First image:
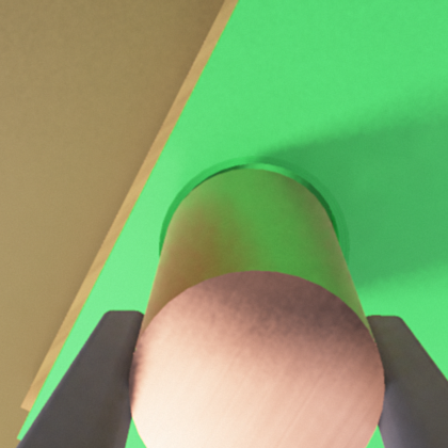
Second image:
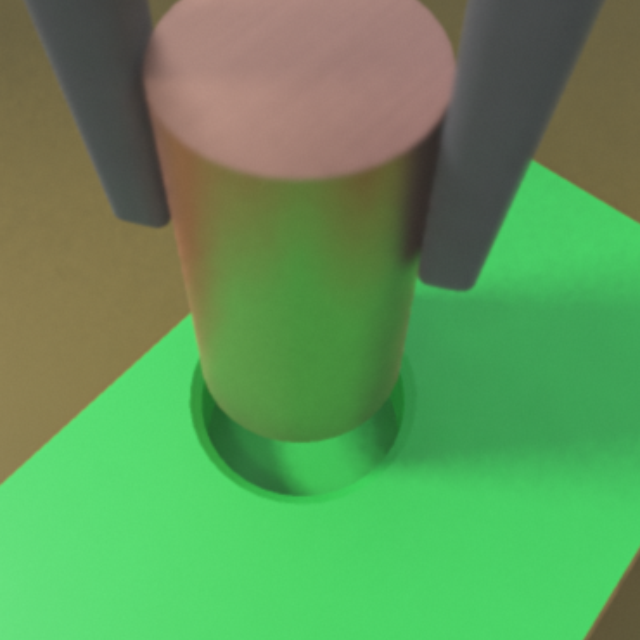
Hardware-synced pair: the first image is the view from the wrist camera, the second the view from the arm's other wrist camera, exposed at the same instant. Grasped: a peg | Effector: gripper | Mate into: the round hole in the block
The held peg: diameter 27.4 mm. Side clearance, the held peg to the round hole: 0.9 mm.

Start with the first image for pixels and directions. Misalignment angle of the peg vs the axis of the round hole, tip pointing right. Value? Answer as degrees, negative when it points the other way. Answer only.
0
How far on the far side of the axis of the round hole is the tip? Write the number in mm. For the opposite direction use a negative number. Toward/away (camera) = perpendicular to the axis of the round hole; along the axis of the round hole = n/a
-2.2
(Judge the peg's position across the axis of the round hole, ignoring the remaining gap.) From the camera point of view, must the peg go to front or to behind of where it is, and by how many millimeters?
To behind, 2.2 mm
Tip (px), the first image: (250, 253)
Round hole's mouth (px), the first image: (253, 251)
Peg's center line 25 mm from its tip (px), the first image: (252, 305)
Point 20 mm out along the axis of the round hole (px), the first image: (256, 288)
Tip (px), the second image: (301, 346)
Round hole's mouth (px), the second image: (303, 390)
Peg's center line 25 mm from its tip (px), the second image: (301, 241)
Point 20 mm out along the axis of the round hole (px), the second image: (303, 320)
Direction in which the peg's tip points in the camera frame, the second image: [-0.03, 0.61, 0.79]
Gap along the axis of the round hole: 8.9 mm
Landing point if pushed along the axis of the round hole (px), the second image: (301, 376)
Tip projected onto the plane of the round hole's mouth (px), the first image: (249, 238)
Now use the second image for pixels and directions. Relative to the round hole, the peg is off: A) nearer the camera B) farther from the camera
B
